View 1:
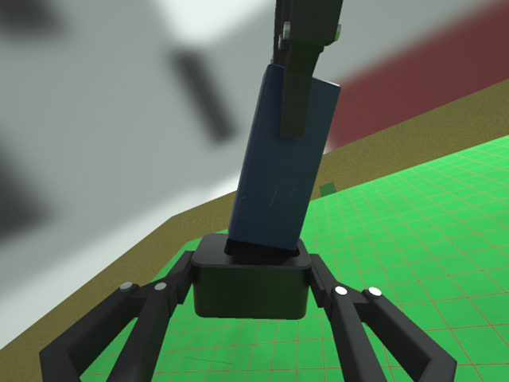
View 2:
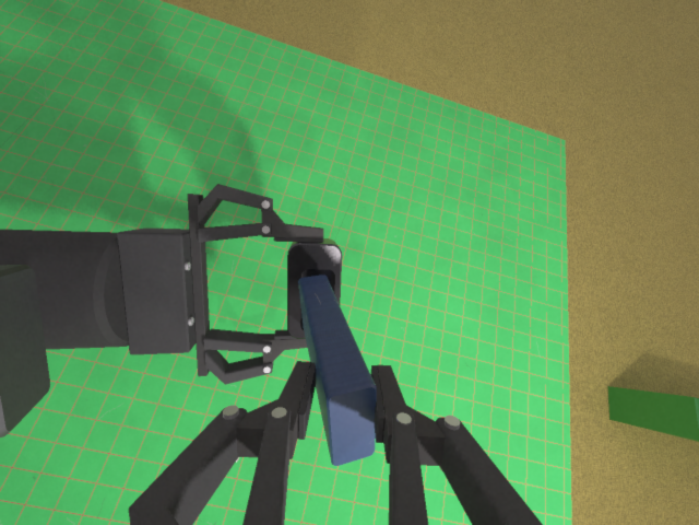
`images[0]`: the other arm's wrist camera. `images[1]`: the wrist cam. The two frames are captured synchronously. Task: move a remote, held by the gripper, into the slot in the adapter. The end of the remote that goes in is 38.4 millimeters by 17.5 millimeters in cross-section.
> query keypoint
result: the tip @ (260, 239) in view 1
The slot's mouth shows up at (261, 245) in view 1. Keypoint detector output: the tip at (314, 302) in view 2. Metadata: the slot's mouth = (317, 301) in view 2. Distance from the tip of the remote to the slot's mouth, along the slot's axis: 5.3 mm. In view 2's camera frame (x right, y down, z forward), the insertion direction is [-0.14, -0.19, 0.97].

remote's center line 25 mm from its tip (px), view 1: (271, 197)
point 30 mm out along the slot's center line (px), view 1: (263, 197)
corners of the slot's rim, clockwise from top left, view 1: (227, 235), (294, 237), (301, 257), (222, 255)
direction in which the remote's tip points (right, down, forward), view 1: [-0.23, 0.96, 0.13]
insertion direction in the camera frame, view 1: [-0.03, 0.96, 0.28]
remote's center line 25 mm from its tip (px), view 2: (321, 326)
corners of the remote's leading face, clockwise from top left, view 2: (299, 278), (325, 274), (328, 324), (304, 329)
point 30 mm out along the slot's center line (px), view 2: (319, 319)
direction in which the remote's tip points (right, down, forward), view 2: [-0.27, -0.39, 0.88]
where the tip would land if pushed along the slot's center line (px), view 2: (314, 300)
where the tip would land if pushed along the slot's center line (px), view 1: (260, 247)

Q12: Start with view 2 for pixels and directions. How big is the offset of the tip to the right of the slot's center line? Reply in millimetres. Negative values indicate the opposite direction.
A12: -2.0

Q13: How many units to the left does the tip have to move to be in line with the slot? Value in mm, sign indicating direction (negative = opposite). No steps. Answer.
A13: -2.0

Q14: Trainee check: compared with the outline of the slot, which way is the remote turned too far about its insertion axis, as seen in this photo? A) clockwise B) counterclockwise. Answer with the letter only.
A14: B

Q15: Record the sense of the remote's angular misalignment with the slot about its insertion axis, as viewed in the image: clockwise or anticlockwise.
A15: anticlockwise

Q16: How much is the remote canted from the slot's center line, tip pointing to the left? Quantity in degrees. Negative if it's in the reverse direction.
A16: 7

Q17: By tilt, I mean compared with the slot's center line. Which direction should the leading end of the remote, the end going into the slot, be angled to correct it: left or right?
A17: right

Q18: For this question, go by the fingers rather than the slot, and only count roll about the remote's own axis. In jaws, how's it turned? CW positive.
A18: -4°

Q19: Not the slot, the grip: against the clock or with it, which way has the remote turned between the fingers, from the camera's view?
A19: against

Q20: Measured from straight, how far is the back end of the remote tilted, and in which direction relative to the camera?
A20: 13°, away from the camera

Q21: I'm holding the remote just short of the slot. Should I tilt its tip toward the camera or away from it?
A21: Away from the camera.
